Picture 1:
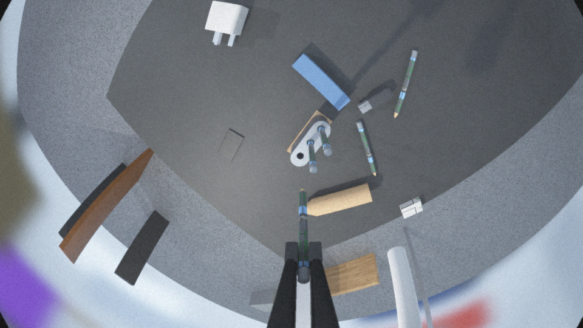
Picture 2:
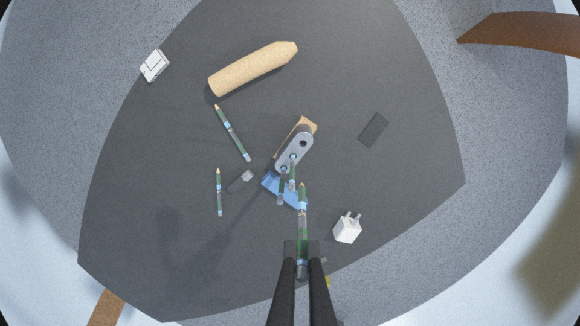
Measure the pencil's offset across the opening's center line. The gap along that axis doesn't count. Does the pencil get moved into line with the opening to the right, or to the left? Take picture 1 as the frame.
left
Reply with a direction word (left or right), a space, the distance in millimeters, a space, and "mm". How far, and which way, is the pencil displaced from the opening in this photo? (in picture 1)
right 2.3 mm
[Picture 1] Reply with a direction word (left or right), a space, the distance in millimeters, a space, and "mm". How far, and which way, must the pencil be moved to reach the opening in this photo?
left 2.3 mm
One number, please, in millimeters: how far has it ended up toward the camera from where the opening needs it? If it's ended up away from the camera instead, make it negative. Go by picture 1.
+2.9 mm
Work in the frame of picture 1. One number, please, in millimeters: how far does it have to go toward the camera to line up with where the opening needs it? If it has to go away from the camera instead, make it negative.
-2.9 mm
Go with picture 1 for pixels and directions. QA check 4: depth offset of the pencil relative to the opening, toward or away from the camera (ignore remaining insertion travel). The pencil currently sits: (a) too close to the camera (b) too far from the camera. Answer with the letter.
a
